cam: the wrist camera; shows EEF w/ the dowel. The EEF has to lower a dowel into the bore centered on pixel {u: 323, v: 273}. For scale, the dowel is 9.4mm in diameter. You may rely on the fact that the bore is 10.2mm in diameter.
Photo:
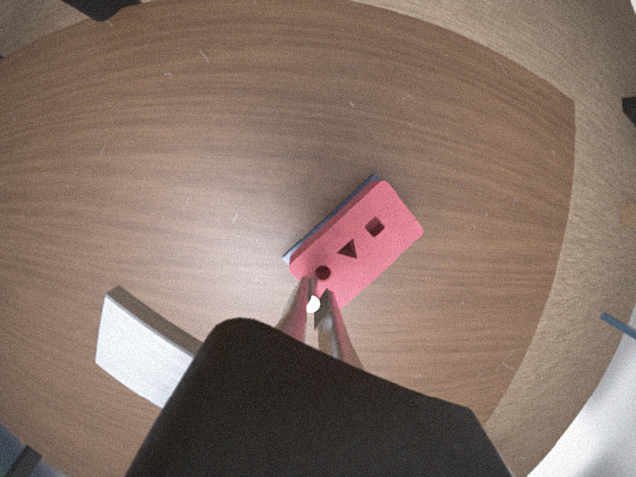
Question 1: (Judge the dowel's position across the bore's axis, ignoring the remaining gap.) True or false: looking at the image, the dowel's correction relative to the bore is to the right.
True

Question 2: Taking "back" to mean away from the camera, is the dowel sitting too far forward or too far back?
too far back

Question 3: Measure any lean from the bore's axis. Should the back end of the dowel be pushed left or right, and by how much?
Right, 3.5°

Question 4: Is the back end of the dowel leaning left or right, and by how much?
Left, 3.5°

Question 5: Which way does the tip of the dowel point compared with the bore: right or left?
Right
